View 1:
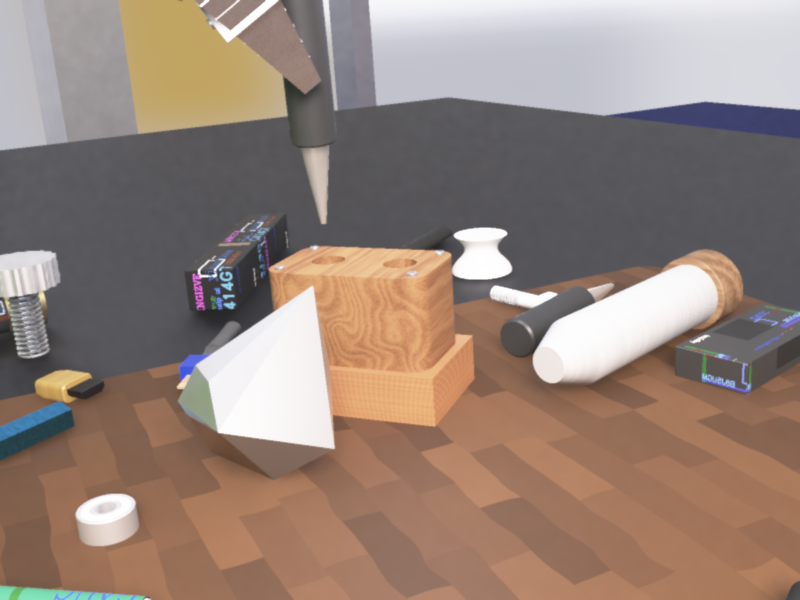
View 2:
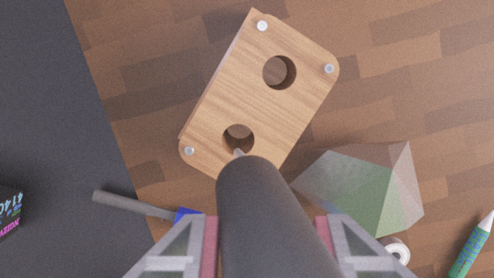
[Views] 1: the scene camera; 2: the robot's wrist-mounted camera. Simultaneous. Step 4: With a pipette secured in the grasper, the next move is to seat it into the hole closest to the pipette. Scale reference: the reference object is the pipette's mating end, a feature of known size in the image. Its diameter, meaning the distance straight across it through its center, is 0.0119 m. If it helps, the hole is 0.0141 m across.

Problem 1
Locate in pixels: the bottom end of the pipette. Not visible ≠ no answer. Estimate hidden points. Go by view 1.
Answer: (323, 223)
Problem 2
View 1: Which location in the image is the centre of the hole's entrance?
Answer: (328, 260)
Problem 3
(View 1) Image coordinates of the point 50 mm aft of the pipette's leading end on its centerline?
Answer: (310, 104)
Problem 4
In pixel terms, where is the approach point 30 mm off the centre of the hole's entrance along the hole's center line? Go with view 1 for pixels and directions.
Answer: (322, 189)
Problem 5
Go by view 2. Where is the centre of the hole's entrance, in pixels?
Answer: (238, 140)
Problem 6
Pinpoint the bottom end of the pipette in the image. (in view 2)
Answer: (237, 151)
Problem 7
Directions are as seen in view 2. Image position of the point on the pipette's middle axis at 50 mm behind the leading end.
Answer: (257, 211)
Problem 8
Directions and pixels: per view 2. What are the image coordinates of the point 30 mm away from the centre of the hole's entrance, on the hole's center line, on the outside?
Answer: (235, 159)
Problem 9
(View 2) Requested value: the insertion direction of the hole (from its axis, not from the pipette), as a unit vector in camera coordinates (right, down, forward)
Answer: [0.00, -0.22, 0.98]
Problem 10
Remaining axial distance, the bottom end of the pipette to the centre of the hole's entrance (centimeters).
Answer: 1.60 cm
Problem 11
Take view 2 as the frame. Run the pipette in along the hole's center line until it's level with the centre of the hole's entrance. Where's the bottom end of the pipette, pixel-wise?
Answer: (238, 141)
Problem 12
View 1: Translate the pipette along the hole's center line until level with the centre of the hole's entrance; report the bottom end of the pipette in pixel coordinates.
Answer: (327, 260)
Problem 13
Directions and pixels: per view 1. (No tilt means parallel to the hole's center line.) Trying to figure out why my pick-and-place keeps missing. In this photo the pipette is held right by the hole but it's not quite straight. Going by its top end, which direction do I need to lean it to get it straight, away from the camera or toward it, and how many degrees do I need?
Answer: Away from the camera, 7°
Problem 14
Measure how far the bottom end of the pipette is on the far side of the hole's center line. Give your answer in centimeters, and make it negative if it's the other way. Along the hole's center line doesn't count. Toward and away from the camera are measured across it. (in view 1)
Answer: -0.01
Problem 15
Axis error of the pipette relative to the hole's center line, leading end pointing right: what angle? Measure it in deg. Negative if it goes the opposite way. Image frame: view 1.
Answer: 1
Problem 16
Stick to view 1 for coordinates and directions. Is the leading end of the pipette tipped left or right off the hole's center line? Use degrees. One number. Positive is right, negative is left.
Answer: 1
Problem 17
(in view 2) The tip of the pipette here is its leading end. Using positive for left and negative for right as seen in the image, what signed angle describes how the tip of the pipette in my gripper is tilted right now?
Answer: 7°
